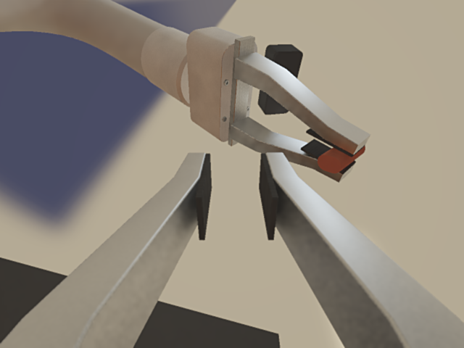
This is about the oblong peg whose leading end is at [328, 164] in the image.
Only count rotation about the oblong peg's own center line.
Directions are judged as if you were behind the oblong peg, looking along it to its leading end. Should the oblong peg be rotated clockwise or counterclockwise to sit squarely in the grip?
counterclockwise
